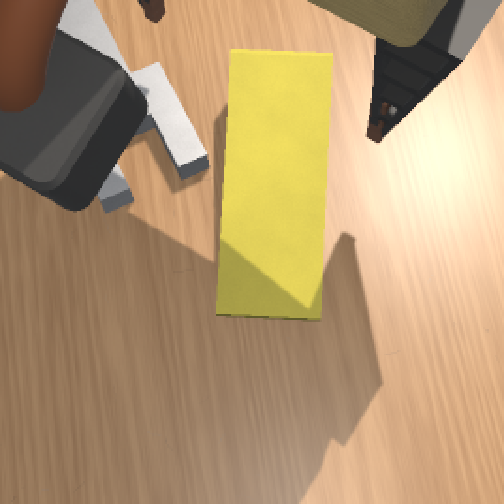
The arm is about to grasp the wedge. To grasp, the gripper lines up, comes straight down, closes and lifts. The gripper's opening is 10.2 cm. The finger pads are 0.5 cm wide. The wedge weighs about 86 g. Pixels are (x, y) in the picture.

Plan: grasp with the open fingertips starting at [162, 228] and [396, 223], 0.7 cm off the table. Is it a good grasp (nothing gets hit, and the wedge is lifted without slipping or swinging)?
Yes.
